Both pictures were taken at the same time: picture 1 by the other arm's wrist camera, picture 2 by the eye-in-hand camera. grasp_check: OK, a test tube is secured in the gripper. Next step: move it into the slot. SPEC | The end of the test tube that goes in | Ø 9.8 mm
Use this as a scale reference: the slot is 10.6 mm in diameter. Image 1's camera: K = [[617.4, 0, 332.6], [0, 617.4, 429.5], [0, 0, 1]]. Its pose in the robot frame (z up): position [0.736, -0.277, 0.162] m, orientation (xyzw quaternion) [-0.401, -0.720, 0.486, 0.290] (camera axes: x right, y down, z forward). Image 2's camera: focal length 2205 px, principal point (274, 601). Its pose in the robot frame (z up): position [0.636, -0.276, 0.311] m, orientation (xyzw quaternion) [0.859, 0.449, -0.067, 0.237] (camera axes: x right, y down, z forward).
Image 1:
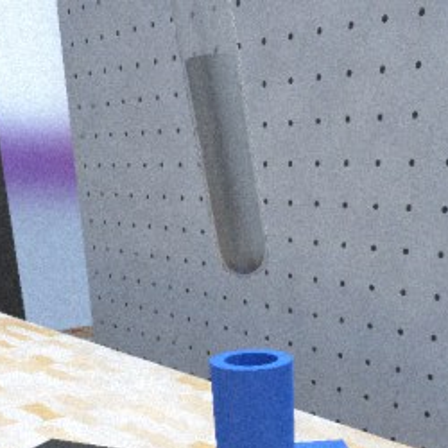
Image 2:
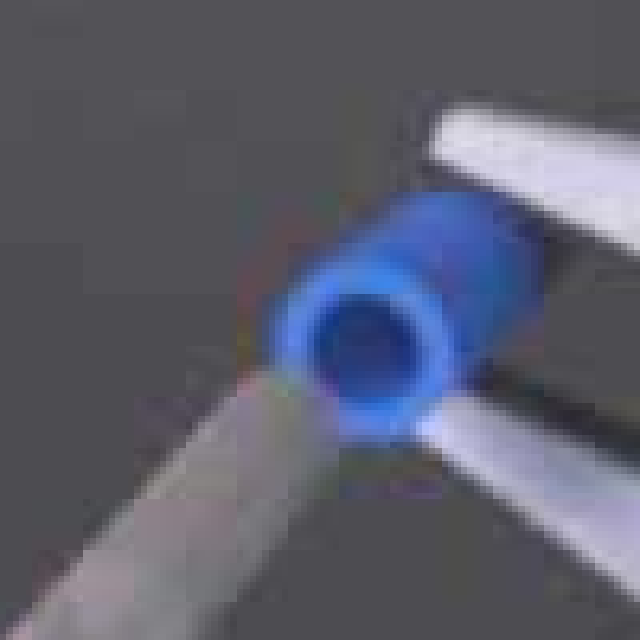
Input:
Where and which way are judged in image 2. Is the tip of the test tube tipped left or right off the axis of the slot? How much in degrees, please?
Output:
1° right
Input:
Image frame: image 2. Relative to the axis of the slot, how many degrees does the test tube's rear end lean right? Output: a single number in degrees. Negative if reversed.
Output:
-1
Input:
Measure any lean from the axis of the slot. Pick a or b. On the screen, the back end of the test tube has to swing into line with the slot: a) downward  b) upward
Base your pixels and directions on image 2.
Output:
b
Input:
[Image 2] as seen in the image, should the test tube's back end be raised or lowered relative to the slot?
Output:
it should be raised.
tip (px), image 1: (247, 277)
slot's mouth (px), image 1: (251, 359)
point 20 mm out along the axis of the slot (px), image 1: (245, 253)
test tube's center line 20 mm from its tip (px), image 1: (227, 162)
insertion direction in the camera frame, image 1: [0.00, 0.93, 0.36]
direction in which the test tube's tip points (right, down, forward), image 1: [0.12, 0.92, 0.38]
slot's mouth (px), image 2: (364, 352)
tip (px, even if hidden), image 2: (306, 404)
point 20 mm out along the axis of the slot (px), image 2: (288, 421)
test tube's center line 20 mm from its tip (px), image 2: (214, 513)
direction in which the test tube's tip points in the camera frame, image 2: [0.35, -0.48, 0.81]
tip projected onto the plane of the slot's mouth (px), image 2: (364, 352)
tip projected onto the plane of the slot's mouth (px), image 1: (251, 359)
